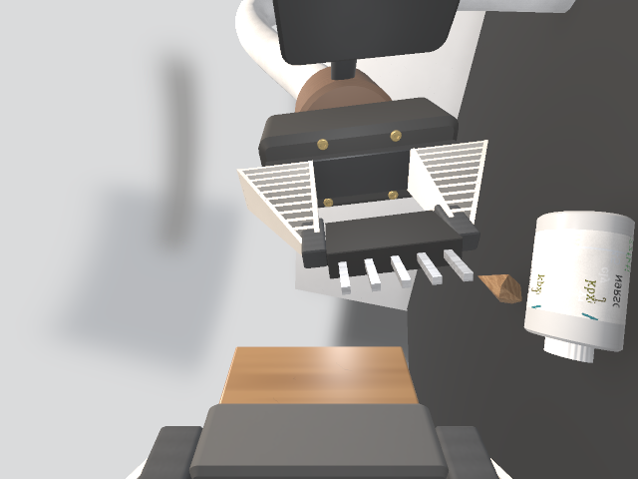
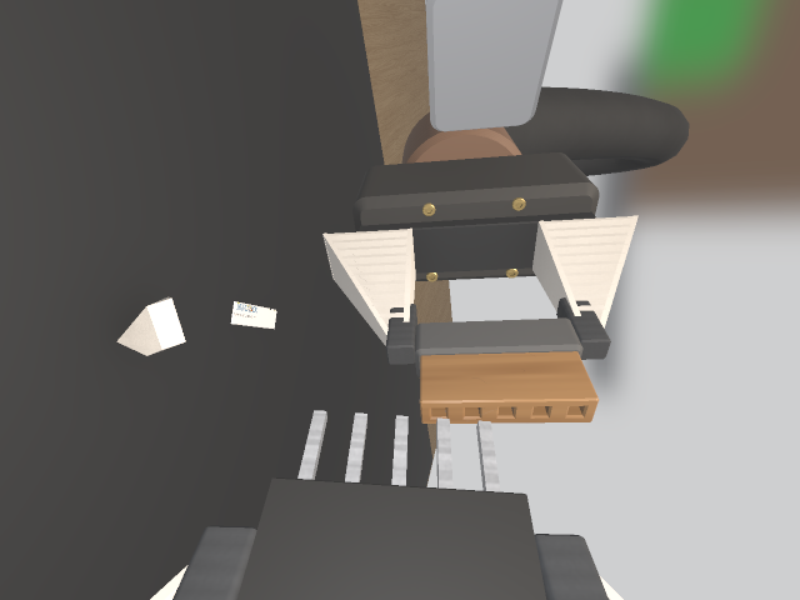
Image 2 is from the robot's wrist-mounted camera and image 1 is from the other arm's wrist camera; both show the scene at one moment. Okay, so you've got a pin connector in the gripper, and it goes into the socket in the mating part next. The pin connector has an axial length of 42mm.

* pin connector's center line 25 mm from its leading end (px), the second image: x=394, y=570
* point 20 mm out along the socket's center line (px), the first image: x=318, y=305
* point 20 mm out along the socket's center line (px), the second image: x=523, y=498
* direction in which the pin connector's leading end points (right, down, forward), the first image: [0.00, 0.39, -0.92]
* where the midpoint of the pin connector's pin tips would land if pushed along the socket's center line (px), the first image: x=419, y=314
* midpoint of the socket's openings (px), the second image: x=506, y=412
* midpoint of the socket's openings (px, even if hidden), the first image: x=318, y=358
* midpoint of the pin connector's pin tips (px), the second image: x=402, y=419
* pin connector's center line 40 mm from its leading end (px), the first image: x=379, y=229

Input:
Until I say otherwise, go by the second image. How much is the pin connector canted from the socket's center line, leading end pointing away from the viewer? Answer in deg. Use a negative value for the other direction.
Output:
-5

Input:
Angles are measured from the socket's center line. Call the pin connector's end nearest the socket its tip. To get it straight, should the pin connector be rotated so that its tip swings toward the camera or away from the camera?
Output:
Away from the camera

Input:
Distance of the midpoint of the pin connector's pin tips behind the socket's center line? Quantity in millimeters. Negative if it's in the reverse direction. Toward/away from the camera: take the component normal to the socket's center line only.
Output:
-15

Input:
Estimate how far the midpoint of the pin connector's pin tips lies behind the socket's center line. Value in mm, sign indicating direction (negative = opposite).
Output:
-15

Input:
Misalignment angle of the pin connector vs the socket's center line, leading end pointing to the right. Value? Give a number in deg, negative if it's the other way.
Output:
1

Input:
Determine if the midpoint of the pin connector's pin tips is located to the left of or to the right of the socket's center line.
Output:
left
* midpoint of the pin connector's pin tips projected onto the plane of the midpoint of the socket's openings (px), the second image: x=404, y=374
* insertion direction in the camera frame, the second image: [0.05, -0.60, 0.80]

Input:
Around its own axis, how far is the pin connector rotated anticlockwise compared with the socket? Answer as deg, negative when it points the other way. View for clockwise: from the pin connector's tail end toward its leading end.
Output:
-8
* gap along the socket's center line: 12 mm
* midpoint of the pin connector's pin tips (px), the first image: x=406, y=284

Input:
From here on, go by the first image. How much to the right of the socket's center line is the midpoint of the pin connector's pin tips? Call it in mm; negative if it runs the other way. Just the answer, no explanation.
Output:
26

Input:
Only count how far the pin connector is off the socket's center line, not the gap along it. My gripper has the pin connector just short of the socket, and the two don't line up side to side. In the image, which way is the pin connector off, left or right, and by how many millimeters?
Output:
Right, 26 mm
